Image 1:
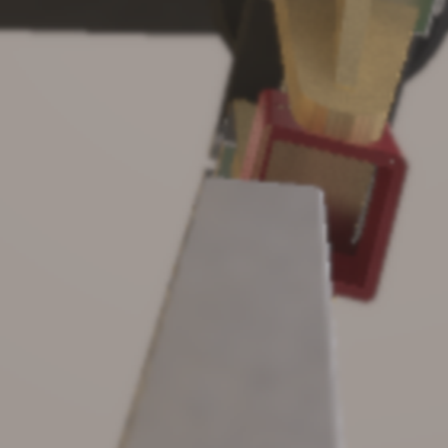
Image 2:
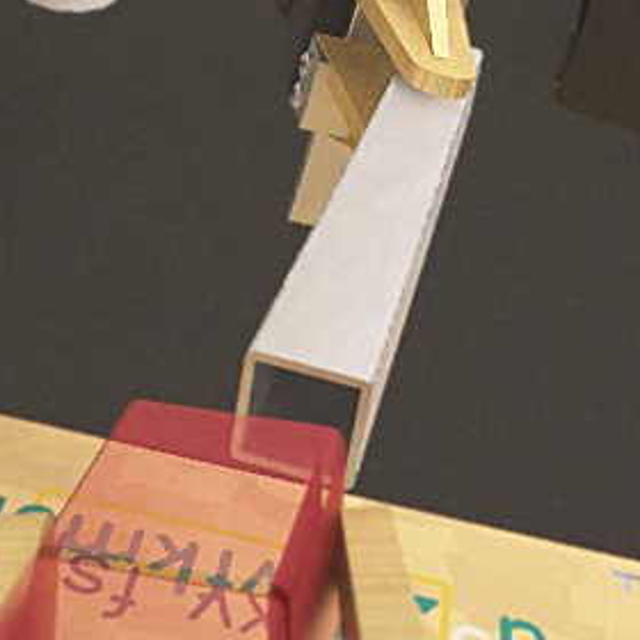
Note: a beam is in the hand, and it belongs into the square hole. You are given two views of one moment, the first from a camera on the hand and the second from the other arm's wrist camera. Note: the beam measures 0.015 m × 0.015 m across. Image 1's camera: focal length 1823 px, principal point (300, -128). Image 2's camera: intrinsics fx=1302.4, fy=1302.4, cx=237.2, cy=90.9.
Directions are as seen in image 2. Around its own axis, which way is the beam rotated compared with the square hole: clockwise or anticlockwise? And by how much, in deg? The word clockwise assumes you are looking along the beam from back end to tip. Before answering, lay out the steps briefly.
Across its tip, its midline runs from (237, 403) to (362, 438)
Matched to the square hole, that would run from (237, 412) to (363, 429)
So it's rolled about 9° anticlockwise
Final answer: 9 deg anticlockwise
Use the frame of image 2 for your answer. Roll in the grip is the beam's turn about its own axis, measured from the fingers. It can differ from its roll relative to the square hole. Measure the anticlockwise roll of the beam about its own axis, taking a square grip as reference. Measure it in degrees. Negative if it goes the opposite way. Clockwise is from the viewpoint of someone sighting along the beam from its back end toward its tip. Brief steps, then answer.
Across its tip, its midline runs from (237, 403) to (362, 438)
Square in the fingers, that would run from (239, 396) to (360, 445)
So it's rolled about 7° clockwise
Final answer: -7
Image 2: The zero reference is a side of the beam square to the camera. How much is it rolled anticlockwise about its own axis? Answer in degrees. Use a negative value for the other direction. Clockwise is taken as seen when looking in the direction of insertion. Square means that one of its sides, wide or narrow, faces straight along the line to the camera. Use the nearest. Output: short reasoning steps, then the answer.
Across its tip, its midline runs from (237, 403) to (362, 438)
Square to the camera, that would run from (240, 394) to (359, 447)
So it's rolled about 10° clockwise
Final answer: -10
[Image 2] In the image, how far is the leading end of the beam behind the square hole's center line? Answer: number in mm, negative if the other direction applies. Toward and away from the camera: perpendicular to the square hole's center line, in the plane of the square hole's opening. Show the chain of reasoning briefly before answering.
Tip at (299, 420), square hole at (235, 508)
Gap along the axis ≈ 28.5 mm
Pushed straight in, it lands at (232, 584)
Its miss has a component of 69.6 px away from the viewer
Scale that way ≈ 8.32 px/mm
Offset = 69.6 / 8.32 = 8.4 mm
Final answer: 8.4
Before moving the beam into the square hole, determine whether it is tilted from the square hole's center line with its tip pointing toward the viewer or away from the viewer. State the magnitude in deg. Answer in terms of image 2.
1 deg toward
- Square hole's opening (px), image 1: (319, 213)
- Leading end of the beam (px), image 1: (256, 244)
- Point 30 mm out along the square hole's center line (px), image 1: (328, 260)
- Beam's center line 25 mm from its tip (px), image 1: (251, 292)
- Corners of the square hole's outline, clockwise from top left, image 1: (274, 139), (393, 169), (363, 288), (244, 258)
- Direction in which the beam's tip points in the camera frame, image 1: [0.00, 0.00, 1.00]
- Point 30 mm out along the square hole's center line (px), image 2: (305, 348)
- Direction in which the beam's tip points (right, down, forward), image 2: [-0.26, 0.30, -0.92]
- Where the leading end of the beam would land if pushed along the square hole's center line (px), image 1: (256, 201)
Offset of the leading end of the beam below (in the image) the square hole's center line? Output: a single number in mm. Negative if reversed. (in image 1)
-1.7
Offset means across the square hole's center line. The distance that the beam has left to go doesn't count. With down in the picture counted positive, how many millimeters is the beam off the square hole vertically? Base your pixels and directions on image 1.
-1.7 mm
